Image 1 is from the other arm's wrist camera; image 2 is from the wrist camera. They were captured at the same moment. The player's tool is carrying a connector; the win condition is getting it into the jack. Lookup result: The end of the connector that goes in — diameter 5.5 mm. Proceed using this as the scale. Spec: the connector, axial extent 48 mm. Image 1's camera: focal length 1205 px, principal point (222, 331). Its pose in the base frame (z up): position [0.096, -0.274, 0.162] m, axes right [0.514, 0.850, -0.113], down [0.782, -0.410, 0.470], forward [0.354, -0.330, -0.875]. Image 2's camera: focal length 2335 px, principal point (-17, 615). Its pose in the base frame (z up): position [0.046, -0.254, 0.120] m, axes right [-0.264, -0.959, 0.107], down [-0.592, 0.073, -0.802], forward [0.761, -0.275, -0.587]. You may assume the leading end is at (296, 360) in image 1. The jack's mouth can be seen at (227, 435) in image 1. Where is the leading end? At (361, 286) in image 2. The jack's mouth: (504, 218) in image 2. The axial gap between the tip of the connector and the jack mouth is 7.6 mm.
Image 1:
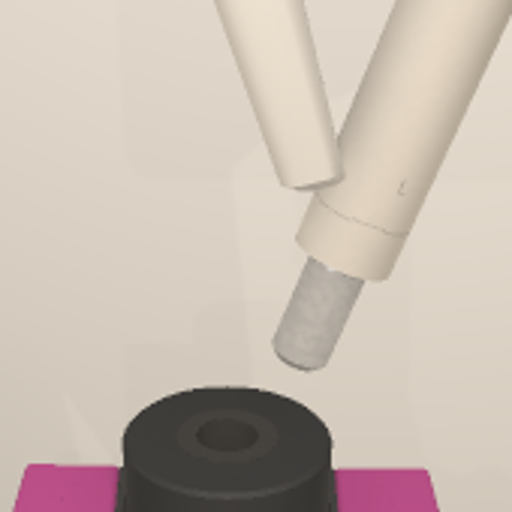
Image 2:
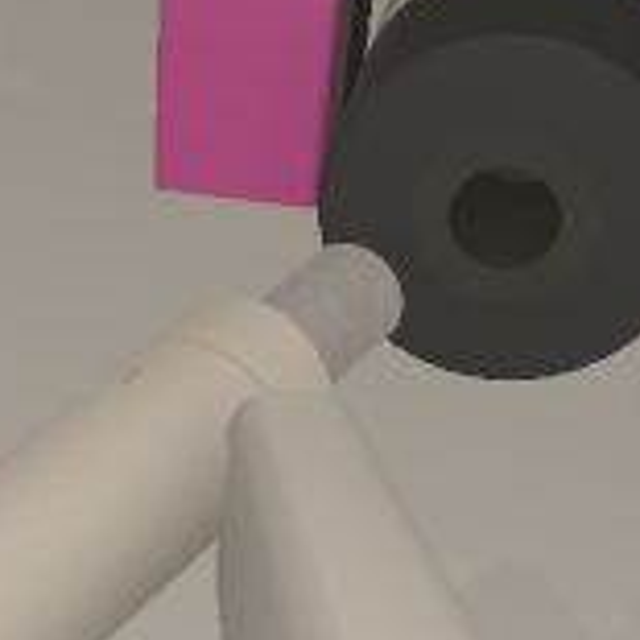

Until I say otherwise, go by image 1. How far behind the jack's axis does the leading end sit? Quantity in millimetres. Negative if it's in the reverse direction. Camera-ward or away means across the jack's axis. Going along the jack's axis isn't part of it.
1.2

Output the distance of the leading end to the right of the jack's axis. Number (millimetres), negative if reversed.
6.2

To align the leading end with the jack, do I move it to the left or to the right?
left

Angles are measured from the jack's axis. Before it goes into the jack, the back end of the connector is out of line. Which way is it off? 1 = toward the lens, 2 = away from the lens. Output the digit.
2

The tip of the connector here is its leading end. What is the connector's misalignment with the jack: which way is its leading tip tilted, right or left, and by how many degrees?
Left, 20 degrees

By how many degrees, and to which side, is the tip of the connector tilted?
20° to the left
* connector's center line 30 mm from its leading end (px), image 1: (432, 54)
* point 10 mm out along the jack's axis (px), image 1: (228, 341)
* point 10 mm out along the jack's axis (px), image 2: (483, 307)
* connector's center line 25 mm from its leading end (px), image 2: (84, 521)
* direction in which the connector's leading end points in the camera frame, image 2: [0.59, -0.50, 0.63]
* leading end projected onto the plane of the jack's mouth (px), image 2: (383, 221)
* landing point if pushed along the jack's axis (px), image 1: (293, 430)

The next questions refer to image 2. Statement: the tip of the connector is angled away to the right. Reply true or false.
true

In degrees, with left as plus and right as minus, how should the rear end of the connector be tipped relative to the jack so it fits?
-20°

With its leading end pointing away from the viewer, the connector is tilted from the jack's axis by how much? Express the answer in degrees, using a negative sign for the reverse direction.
-5

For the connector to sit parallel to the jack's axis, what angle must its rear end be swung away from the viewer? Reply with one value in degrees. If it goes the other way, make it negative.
-5

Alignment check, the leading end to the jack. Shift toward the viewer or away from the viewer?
toward

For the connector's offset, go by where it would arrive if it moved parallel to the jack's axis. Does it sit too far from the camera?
Yes.
